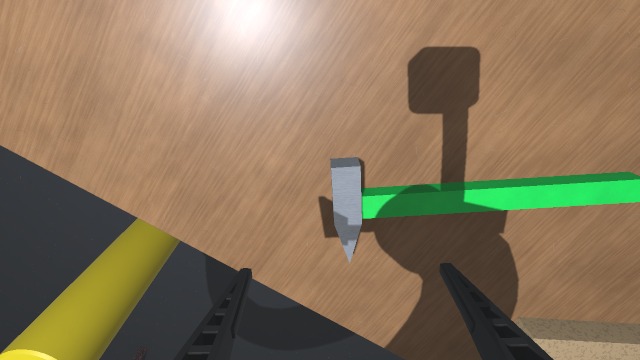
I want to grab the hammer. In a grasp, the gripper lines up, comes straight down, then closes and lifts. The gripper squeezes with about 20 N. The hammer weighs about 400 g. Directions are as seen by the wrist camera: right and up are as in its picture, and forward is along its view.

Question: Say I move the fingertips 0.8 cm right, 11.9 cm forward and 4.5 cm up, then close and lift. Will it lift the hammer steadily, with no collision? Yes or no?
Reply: No

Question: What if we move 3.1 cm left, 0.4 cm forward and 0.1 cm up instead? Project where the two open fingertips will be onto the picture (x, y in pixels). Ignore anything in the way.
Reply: [189, 268] and [372, 264]

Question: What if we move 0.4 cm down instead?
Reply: [252, 280] and [439, 275]

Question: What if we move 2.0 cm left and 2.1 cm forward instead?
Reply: [222, 261] and [388, 257]

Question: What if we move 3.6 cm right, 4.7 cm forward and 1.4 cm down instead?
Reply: [327, 275] and [473, 272]
